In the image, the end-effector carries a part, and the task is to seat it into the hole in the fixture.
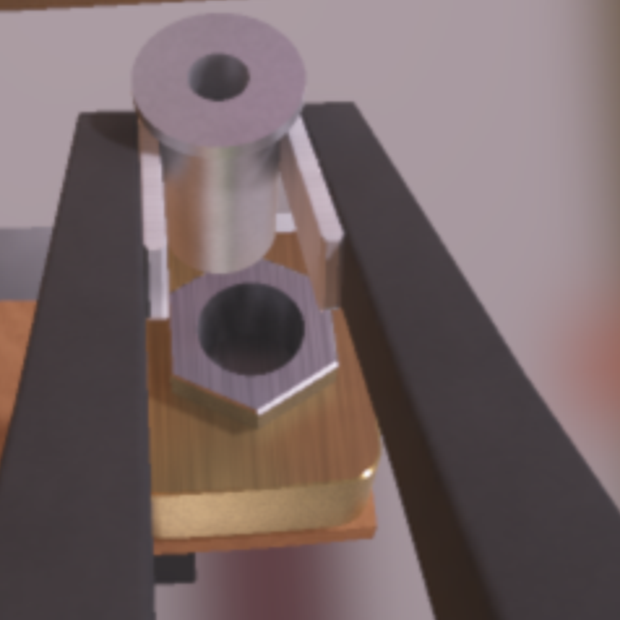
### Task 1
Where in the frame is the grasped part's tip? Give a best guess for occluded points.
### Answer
(220, 226)
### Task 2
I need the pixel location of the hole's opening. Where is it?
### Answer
(251, 328)
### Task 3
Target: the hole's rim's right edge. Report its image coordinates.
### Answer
(305, 328)
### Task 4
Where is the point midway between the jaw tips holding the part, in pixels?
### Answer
(216, 133)
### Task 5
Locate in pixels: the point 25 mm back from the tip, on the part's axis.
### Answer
(218, 97)
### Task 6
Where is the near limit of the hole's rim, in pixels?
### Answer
(250, 375)
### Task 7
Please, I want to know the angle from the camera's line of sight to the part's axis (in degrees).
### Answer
33 degrees
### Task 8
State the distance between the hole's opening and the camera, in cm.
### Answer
18.2 cm
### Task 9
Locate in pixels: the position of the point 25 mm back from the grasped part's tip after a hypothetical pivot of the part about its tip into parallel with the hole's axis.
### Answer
(218, 97)
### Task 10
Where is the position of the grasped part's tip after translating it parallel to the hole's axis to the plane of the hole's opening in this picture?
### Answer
(220, 343)
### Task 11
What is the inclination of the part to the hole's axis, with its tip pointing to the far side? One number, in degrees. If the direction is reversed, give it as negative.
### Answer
0
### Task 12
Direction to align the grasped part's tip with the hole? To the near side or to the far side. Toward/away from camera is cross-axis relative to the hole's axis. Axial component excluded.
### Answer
far side
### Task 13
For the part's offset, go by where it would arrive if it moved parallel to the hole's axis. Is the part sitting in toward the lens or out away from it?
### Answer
in
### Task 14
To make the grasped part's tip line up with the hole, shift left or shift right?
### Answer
right
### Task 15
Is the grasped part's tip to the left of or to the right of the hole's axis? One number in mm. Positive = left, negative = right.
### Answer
4.2
